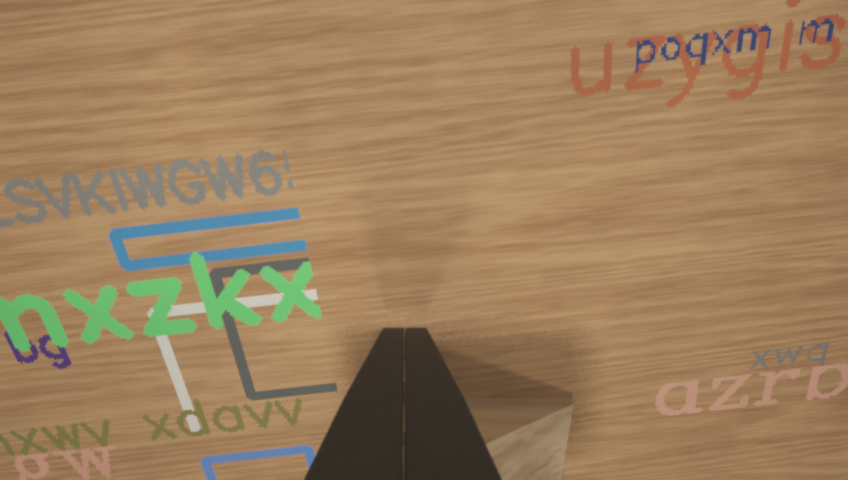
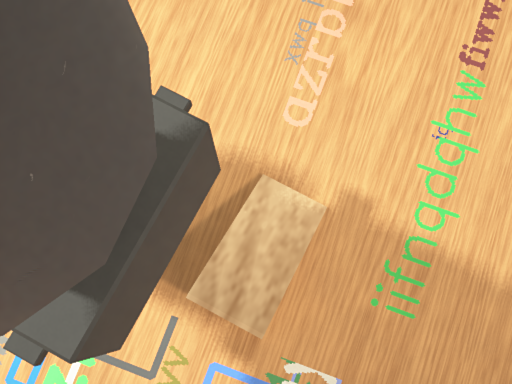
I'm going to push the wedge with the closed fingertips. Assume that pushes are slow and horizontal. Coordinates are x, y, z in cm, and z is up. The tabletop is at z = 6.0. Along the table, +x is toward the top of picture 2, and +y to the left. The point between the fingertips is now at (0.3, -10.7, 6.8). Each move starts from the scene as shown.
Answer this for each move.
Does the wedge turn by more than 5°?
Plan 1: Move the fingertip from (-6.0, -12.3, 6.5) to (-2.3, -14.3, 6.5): No.
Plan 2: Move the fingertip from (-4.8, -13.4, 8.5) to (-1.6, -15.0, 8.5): No.
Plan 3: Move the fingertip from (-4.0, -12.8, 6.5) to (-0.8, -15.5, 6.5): No.
